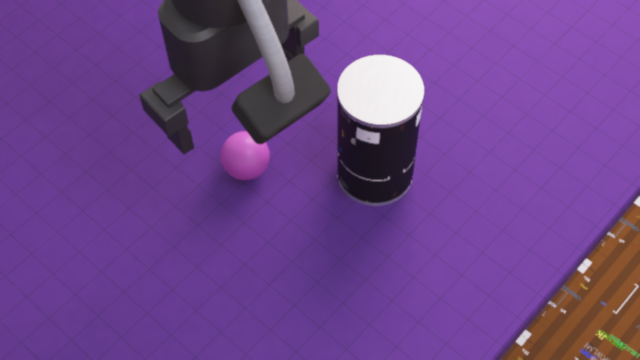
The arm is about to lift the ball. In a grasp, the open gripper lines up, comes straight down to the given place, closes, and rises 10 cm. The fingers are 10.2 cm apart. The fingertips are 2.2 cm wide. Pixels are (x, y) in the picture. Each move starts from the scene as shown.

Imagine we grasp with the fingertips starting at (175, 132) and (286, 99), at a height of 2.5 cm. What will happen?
The fingers miss it, and close on air.

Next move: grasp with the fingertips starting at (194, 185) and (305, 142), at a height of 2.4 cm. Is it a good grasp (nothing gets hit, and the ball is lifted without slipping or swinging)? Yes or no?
Yes

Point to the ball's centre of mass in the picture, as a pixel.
(245, 155)

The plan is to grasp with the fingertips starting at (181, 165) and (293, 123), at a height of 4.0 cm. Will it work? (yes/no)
no

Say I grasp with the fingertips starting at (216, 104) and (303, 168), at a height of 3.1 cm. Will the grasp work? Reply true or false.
false

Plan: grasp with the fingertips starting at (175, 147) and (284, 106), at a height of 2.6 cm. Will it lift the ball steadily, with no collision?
No.
